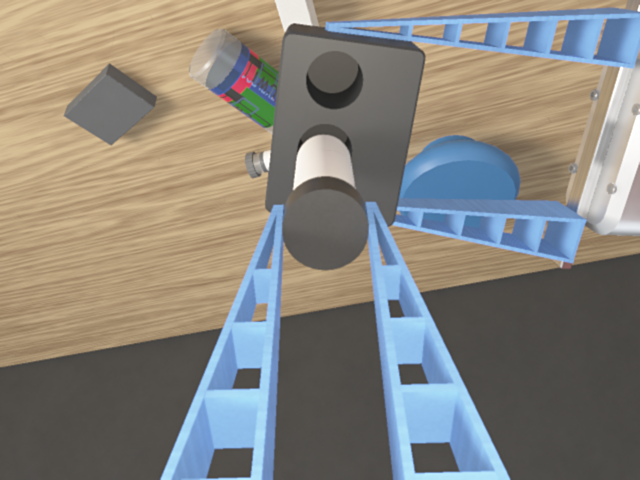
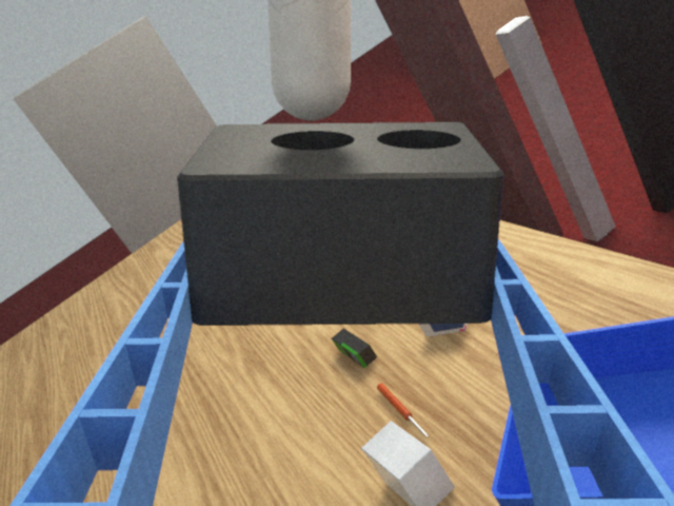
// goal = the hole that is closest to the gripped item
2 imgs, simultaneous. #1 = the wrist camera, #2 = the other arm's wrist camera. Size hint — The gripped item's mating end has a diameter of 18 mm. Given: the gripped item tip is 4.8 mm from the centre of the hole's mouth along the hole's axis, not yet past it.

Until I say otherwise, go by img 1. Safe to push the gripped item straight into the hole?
Yes. It's lined up and straight, so guide it straight in.
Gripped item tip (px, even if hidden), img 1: [323, 154]
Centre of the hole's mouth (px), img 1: [324, 151]
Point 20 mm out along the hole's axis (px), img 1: [325, 167]
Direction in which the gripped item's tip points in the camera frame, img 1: [0.00, -0.39, 0.92]
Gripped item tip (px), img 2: [311, 119]
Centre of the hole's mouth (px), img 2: [312, 139]
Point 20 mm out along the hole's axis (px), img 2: [310, 50]
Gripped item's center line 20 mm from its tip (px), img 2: [309, 28]
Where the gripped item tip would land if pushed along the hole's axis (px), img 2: [312, 139]
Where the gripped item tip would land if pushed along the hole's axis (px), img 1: [323, 151]
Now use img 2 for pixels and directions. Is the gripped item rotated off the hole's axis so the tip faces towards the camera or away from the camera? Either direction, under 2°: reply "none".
none
